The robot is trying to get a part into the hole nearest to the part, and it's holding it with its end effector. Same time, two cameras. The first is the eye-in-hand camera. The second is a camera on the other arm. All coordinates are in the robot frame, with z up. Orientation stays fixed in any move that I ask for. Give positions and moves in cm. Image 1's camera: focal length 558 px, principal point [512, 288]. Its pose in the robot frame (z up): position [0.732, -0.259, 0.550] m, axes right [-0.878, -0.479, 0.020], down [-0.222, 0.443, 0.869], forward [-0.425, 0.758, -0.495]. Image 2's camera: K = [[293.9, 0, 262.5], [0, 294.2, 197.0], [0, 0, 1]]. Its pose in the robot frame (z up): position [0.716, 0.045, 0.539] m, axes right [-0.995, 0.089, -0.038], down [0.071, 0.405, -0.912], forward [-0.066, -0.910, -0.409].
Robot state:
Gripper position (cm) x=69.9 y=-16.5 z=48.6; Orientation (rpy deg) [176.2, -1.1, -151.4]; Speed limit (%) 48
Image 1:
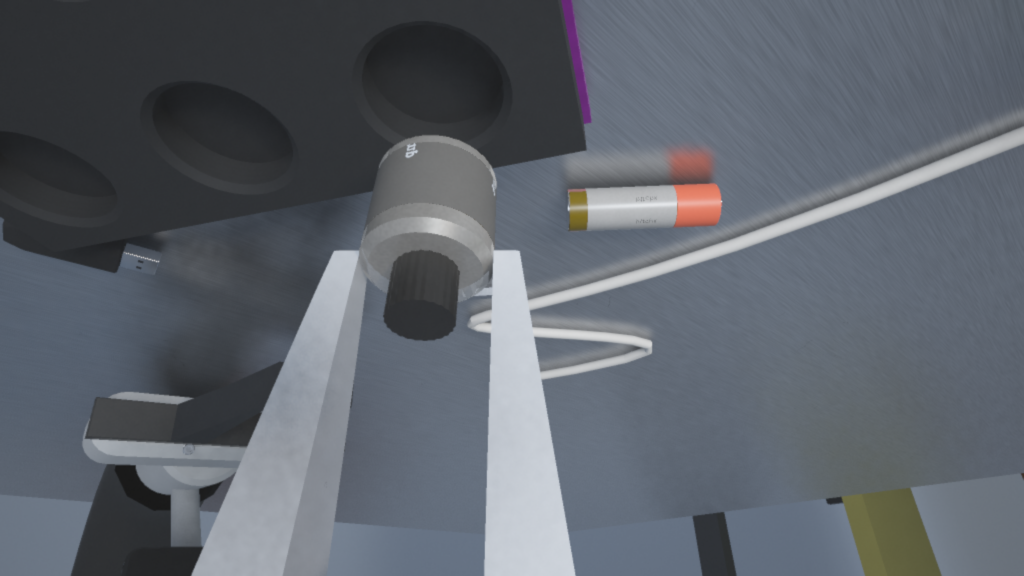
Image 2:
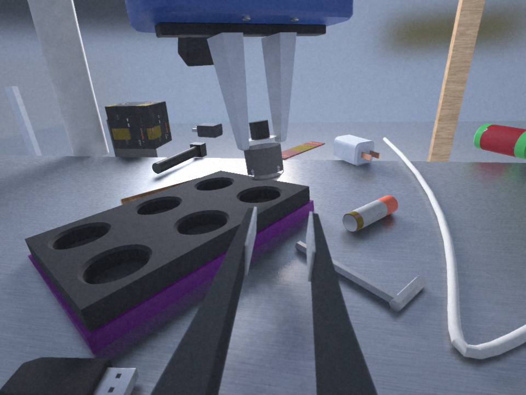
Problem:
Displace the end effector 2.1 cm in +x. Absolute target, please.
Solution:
x=72.0 y=-16.5 z=48.6
